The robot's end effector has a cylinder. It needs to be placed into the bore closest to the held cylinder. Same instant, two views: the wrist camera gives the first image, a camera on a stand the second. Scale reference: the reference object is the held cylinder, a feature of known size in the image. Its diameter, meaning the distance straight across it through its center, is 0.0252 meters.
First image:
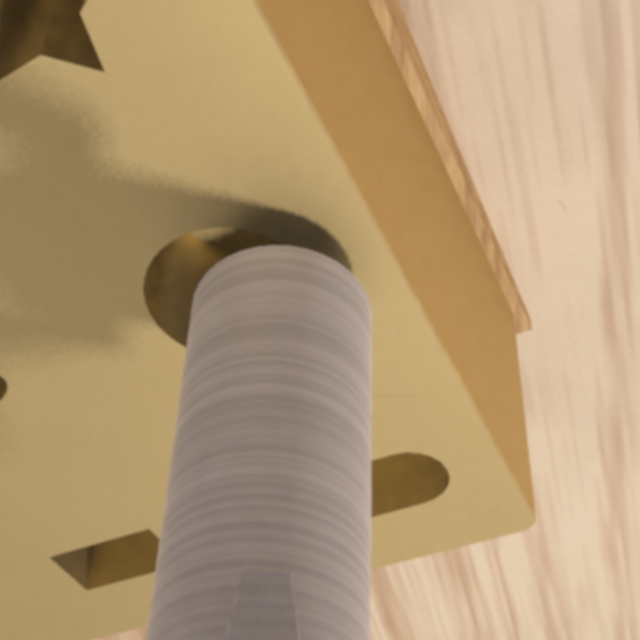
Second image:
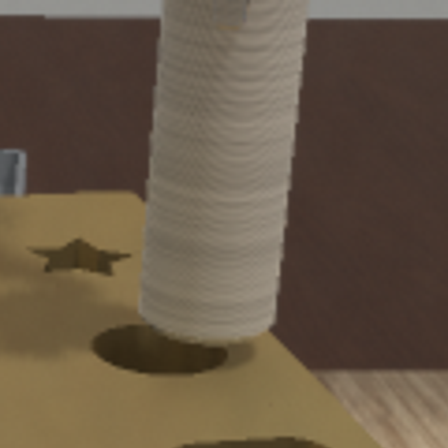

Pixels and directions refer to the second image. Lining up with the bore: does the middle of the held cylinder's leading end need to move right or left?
Left
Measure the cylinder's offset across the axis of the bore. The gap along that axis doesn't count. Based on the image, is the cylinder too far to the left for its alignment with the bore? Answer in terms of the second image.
No
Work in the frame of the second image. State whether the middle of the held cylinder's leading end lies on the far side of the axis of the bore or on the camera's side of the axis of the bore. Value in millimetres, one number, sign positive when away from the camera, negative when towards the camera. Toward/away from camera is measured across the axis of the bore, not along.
+2.2
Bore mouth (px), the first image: (231, 297)
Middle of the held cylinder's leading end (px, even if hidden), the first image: (282, 307)
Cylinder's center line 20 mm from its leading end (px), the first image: (275, 411)
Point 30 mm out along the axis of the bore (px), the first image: (215, 454)
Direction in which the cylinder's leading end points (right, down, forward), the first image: [0.02, -0.80, 0.60]
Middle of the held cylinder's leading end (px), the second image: (205, 323)
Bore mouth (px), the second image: (159, 349)
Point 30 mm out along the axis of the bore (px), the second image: (173, 190)
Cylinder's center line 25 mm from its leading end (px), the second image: (217, 191)
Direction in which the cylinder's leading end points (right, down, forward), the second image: [-0.05, 0.84, 0.54]
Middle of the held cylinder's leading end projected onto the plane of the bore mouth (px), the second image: (202, 348)
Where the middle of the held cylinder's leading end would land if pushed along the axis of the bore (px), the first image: (284, 283)
